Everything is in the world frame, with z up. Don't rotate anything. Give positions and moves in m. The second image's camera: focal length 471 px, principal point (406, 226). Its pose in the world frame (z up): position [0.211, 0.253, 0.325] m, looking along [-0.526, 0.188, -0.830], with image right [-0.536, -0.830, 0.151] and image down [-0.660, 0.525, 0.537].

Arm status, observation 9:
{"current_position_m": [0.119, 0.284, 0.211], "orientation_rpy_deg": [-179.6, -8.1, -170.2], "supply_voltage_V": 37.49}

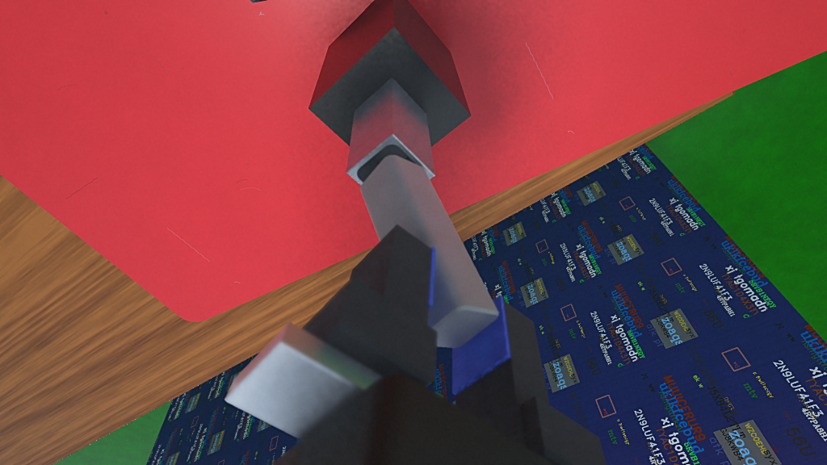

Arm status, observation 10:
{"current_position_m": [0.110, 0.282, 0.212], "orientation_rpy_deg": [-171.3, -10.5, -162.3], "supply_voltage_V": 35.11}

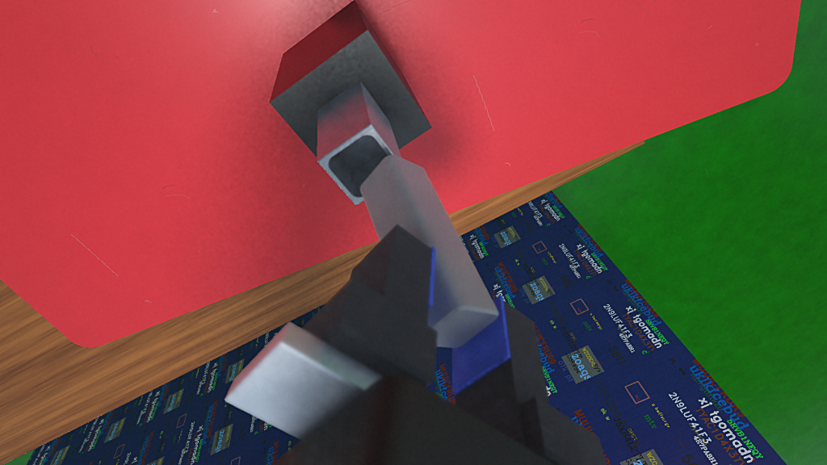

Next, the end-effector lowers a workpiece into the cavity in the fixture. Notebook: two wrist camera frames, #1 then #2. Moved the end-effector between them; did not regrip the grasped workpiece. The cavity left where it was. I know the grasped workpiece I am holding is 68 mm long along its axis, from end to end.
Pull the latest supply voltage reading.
35.11 V
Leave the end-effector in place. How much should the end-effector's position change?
[0.000, 0.000, 0.000]
